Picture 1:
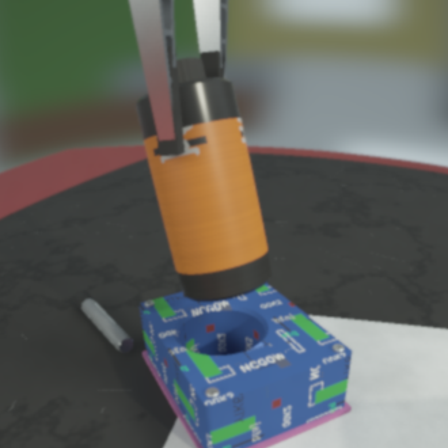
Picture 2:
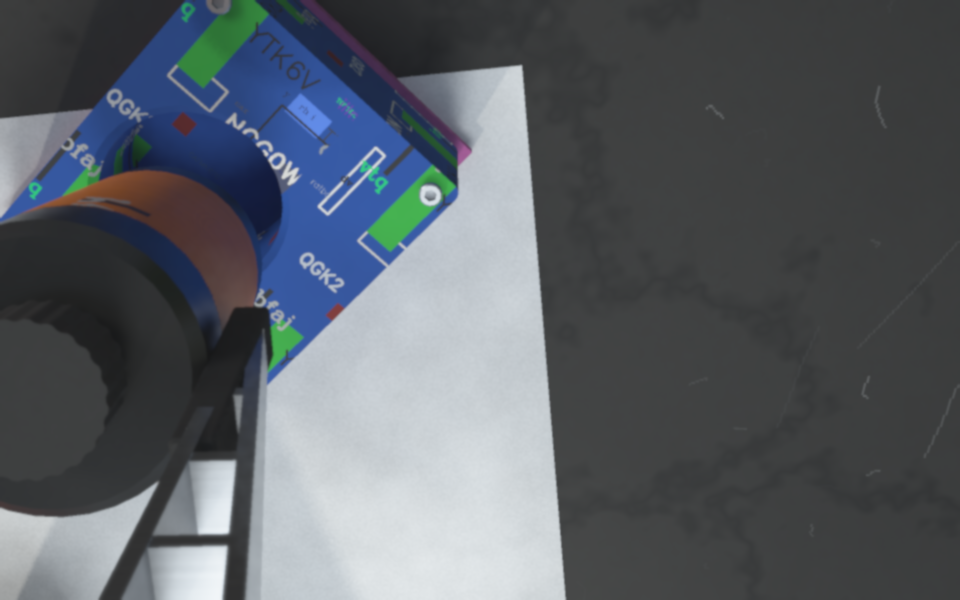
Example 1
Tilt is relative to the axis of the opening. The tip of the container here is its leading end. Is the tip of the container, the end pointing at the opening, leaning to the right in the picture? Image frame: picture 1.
Yes
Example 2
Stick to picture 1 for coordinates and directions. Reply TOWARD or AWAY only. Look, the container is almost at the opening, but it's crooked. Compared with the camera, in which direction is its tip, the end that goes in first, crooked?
TOWARD
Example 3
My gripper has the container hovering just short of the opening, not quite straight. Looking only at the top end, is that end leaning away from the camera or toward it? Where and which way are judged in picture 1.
Away from the camera.
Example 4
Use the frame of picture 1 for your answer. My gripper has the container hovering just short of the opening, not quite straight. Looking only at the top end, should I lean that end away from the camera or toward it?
Toward the camera.
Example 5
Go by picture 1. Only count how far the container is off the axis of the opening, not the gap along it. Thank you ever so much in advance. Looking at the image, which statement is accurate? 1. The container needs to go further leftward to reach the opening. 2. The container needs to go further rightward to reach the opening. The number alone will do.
1
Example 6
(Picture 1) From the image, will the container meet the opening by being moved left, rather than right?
Yes
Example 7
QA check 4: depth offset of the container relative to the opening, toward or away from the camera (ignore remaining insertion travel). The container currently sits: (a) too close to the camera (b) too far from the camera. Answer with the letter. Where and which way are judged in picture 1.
a
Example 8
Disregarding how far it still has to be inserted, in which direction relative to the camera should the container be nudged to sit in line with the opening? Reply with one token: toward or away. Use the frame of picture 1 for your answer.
away
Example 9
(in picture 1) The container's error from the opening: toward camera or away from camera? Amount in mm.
Toward camera, 2.4 mm.
